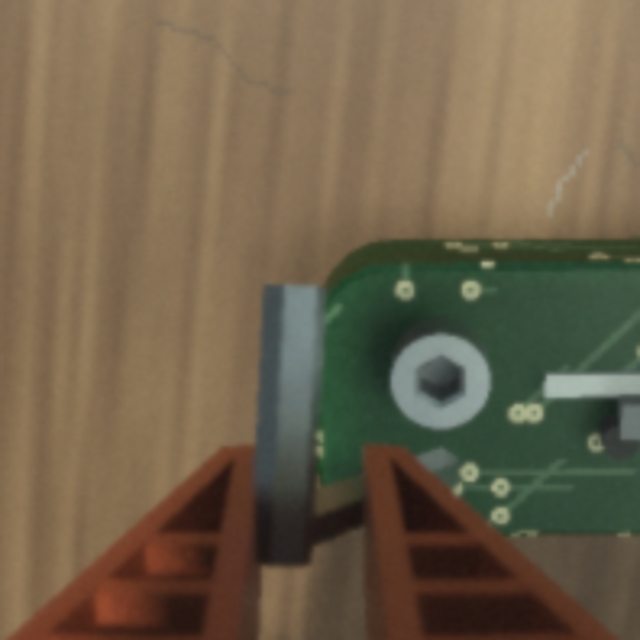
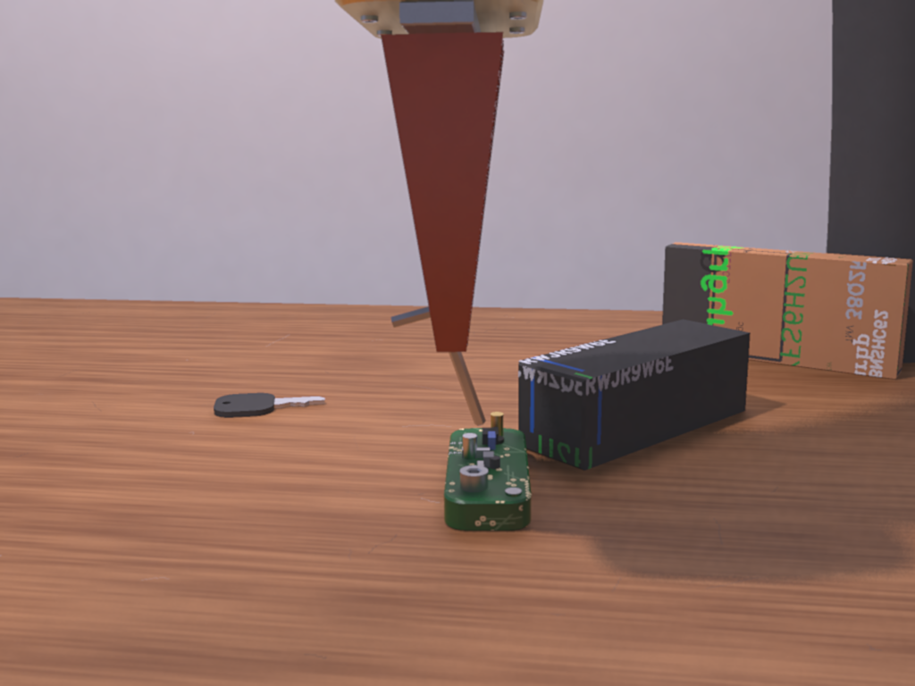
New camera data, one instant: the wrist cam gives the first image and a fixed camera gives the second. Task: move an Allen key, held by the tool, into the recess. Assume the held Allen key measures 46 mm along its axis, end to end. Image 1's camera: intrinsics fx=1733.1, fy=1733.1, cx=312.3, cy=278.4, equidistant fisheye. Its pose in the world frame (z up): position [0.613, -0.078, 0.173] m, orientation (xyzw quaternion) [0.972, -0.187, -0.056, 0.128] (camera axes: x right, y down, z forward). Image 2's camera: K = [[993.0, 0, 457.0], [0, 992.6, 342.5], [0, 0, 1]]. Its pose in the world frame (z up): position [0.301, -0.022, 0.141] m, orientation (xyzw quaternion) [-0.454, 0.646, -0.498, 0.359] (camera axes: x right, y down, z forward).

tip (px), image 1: (441, 470)
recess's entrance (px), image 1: (440, 382)
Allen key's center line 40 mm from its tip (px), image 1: (301, 523)
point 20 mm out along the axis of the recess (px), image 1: (442, 459)
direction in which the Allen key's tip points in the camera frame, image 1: [0.30, 0.02, 0.95]
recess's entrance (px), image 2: (473, 470)
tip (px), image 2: (480, 422)
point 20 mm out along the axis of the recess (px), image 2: (473, 414)
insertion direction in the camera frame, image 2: [0.01, 0.97, 0.25]
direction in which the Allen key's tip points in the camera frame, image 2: [0.30, 0.84, 0.45]
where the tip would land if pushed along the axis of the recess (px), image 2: (480, 470)
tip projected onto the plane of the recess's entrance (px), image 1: (440, 404)
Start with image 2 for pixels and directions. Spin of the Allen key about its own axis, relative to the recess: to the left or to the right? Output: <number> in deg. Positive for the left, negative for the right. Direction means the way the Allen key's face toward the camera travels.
+1.2
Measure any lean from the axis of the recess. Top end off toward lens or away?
toward
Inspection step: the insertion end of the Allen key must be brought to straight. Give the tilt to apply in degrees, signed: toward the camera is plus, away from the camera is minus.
13.9°
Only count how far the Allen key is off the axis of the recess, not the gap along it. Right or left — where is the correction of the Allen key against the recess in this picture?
Left
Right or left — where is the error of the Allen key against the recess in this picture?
Right
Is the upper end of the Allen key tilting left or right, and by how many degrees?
Left, 16.6 degrees
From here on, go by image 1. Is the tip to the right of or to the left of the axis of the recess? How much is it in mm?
0 mm
